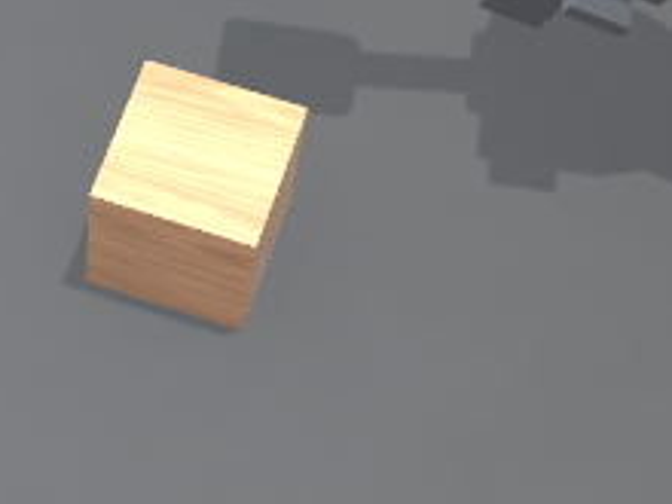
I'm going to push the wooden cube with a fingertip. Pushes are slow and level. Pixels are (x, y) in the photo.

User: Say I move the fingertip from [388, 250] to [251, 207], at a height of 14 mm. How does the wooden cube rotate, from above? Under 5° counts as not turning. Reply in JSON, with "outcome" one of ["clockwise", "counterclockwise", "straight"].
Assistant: {"outcome": "counterclockwise"}

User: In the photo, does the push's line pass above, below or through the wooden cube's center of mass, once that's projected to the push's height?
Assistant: Above it

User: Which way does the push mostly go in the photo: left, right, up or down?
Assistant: left
